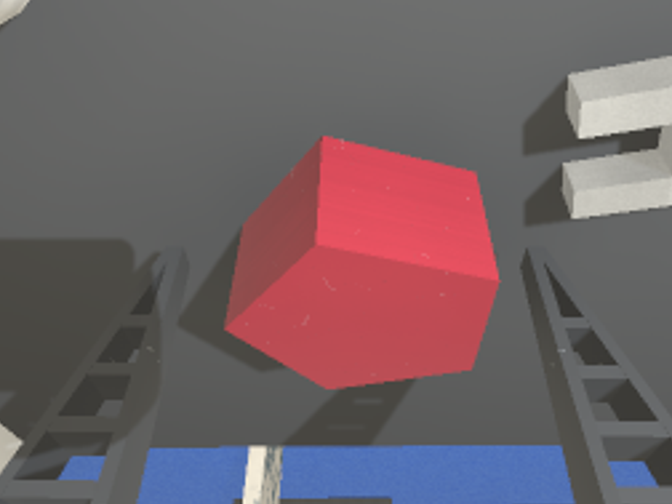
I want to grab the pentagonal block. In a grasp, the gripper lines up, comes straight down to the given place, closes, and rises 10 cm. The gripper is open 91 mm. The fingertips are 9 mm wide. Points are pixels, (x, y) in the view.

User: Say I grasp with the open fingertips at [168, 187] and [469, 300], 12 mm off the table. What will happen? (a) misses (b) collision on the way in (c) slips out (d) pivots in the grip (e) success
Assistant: e
